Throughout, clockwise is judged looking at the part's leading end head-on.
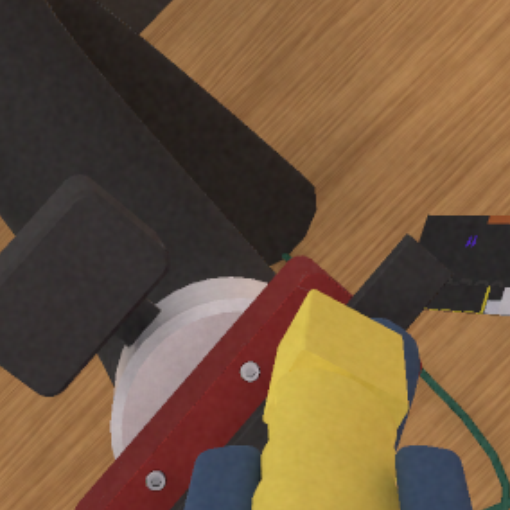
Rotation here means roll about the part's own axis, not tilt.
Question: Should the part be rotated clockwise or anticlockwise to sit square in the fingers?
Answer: clockwise
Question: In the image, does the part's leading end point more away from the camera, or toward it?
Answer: away
